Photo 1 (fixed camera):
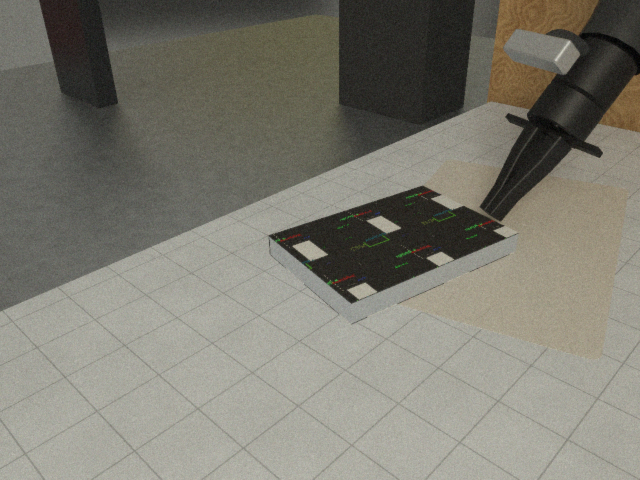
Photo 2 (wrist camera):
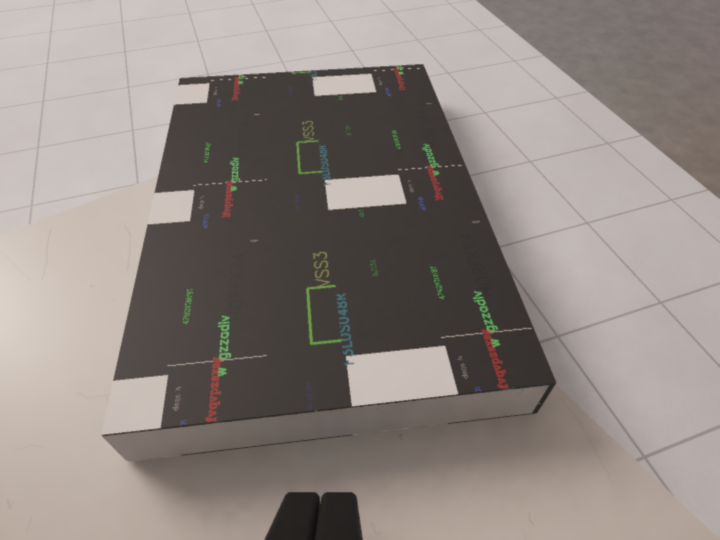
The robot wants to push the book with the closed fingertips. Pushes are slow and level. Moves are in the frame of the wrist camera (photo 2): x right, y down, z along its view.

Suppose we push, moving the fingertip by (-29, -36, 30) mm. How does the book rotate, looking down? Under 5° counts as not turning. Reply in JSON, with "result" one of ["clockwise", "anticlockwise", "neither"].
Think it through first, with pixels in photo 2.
The push goes from (320, 530) to (238, 372).
In photo 2, it goes mostly up.
The center of mass is at (317, 207). Projected to the push's height, it's at (317, 212).
The push's line passes left of the center of mass.
Pushing up, left of the center of mass, turns it clockwise.
Answer: {"result": "clockwise"}

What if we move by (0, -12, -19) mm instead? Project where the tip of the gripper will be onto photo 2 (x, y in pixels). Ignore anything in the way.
(313, 521)
